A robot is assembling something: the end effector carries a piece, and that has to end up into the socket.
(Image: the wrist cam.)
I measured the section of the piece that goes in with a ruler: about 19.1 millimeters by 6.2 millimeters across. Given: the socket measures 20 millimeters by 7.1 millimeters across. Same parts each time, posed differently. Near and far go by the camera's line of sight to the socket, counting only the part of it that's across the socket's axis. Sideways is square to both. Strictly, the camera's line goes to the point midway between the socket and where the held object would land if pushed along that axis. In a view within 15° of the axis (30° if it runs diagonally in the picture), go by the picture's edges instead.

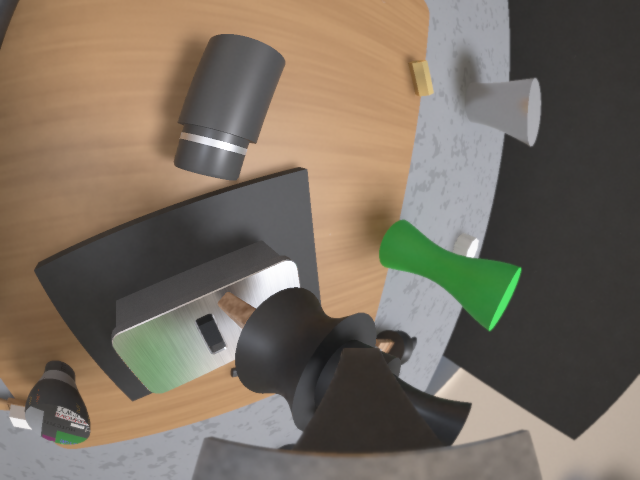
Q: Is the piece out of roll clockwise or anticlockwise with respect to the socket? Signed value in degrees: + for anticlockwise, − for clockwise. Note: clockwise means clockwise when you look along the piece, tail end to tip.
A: 18

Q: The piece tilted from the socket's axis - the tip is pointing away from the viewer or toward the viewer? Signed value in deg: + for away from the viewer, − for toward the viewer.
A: 3

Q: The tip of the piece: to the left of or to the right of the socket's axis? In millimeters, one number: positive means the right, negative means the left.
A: 12.5

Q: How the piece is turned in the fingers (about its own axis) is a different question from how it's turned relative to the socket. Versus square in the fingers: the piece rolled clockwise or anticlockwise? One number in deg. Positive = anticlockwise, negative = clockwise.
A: 18
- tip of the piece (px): (236, 312)
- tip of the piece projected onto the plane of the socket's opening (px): (229, 301)
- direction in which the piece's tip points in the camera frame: [-0.78, -0.21, 0.58]
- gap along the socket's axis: 7.0 mm

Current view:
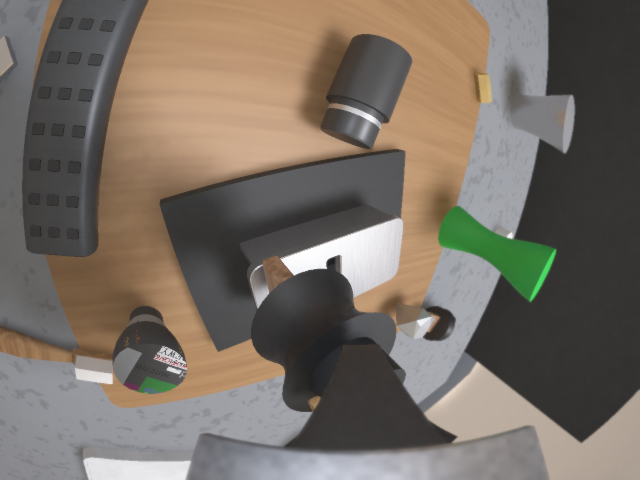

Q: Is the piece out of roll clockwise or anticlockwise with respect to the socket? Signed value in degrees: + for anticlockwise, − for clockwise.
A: 1

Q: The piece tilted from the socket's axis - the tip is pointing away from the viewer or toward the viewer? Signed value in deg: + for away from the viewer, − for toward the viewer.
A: 0

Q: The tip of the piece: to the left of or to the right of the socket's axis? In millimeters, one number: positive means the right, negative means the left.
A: -18.8

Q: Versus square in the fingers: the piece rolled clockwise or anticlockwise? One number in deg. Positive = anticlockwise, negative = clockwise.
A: 0
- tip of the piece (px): (273, 278)
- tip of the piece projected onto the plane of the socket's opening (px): (268, 271)
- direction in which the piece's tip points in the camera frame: [-0.53, -0.42, 0.74]
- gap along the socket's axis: 5.1 mm
